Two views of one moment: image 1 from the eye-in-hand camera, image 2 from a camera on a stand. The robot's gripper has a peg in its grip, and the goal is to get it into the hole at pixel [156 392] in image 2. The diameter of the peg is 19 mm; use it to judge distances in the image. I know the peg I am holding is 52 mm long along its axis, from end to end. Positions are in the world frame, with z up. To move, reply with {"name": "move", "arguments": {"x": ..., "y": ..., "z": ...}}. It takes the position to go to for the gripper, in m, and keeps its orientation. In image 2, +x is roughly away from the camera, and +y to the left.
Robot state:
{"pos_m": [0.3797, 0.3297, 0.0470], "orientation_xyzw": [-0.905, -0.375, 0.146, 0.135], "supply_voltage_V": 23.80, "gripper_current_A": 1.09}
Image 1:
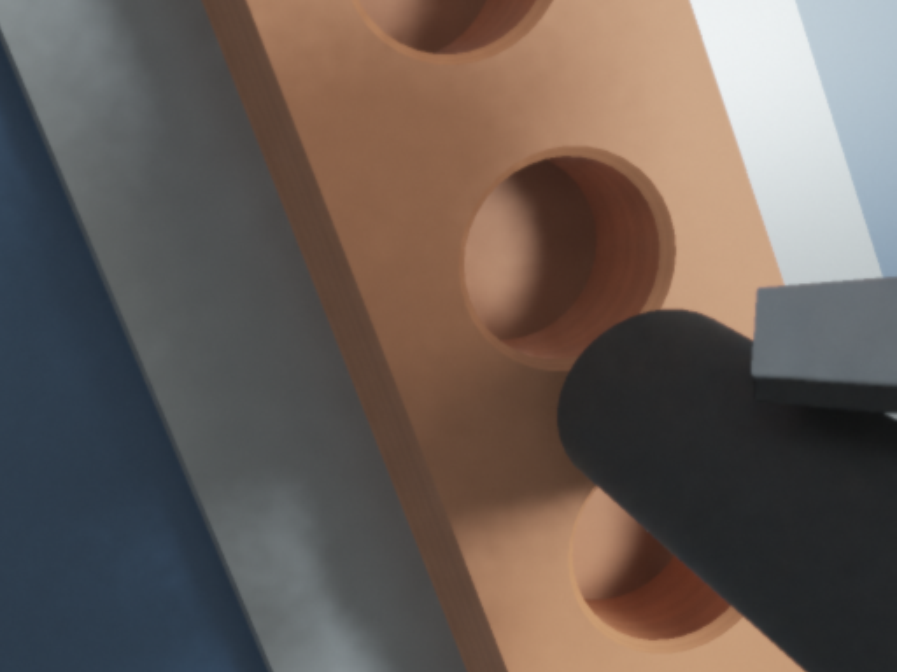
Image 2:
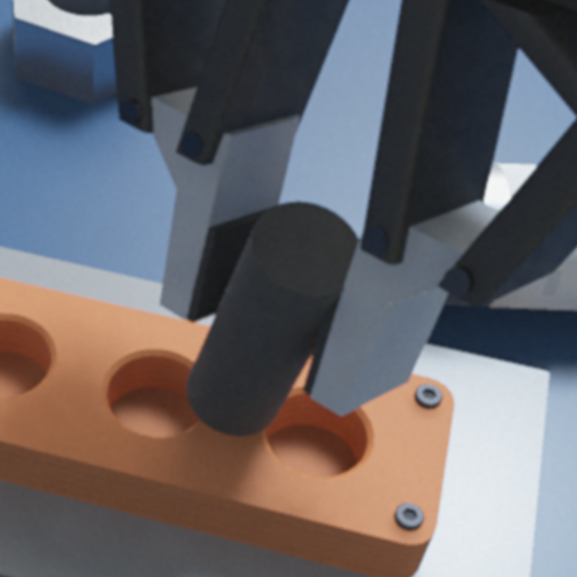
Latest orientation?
[-0.905, -0.375, 0.146, 0.135]
